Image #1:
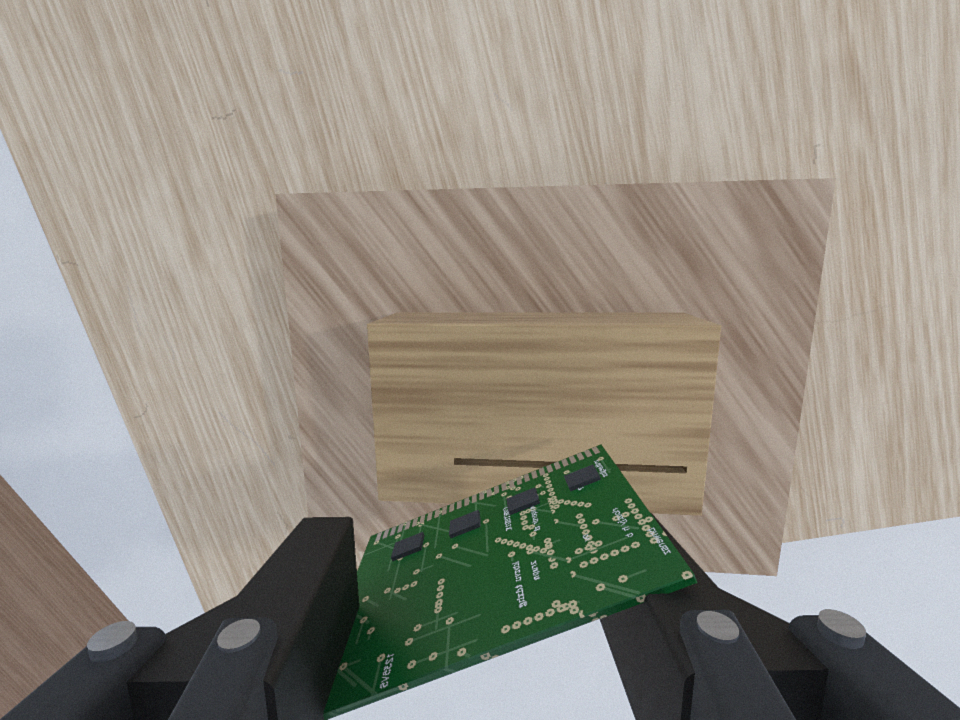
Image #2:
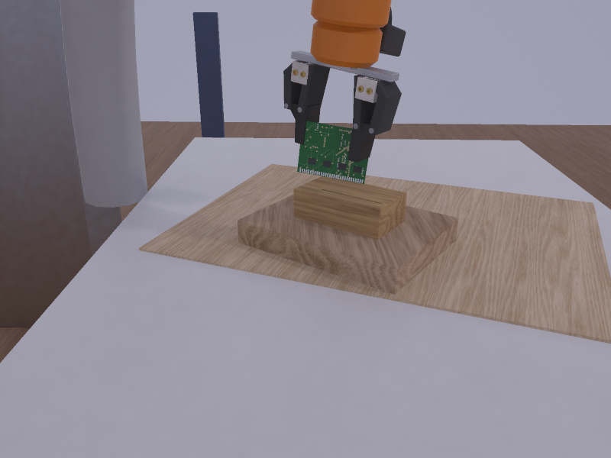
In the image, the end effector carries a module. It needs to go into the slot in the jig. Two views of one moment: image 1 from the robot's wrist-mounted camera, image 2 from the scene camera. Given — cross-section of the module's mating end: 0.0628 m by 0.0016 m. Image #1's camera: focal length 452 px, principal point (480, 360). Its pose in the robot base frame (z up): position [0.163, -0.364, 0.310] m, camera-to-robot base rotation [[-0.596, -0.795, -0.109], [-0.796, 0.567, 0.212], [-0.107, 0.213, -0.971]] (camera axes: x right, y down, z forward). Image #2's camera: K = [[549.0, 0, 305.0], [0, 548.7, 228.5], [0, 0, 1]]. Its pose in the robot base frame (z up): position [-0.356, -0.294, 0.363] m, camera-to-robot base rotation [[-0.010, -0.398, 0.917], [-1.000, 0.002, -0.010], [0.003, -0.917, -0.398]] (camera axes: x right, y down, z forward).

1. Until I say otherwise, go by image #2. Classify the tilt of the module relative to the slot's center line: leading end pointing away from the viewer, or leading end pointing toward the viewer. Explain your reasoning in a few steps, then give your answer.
If it were straight, the module would be seen about 72° from end-on
It's seen about 69° from end-on
Its tail end leans 72 - 69 = 3° toward the viewer, so its leading end points away from the viewer
Final answer: Away

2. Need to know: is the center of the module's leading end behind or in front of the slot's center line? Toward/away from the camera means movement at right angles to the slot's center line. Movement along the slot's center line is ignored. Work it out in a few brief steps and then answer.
Image #2: leading end at (330, 177), slot at (350, 196)
Image #1: leading end at (484, 493), slot at (567, 465)
Let g be the gap along the axis, d the offset away from image #2's camera, and s the offset to the right in image #2
s ≈ -19.1 mm
In image #2 it looks 16.5 mm out along the axis: 0.94 g + 0.34 d + 0.01 s = 16.5
In image #1 it looks 3.8 mm out along the axis: 0.43 g - 0.84 d - 0.32 s = 3.8
Solving: g = 14.1 mm, d = 10.0 mm
Final answer: Behind

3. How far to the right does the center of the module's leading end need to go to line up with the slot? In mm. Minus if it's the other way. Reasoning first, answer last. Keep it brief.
Leading end at (330, 177), slot at (350, 196)
Gap along the axis ≈ 14.1 mm
Pushed straight in, it lands at (330, 192)
Its miss has a component of 20.9 px to the left
Scale that way ≈ 1.09 px/mm
Offset = 20.9 / 1.09 = 19.2 mm
Final answer: 19.2

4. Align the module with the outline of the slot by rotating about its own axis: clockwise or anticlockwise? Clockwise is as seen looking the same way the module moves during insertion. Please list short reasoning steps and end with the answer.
Across its leading end, its midline runs from (298, 171) to (363, 183)
Matched to the slot, that would run from (303, 168) to (358, 187)
So it's rolled about 23° anticlockwise
Final answer: Clockwise

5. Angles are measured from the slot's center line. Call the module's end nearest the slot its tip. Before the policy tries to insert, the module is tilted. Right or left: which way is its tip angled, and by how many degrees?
Left, 6 degrees

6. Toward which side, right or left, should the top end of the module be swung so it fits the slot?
left

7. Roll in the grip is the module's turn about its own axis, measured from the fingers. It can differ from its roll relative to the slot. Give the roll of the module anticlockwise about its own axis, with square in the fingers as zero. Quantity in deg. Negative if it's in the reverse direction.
23
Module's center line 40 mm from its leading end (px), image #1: (490, 612)
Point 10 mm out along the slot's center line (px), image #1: (570, 482)
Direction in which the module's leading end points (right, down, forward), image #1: [-0.01, -0.20, 0.98]
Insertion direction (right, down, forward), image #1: [0.11, -0.21, 0.97]
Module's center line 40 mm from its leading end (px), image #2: (336, 135)
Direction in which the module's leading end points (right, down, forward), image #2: [-0.11, 0.89, 0.45]
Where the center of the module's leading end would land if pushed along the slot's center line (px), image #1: (489, 468)
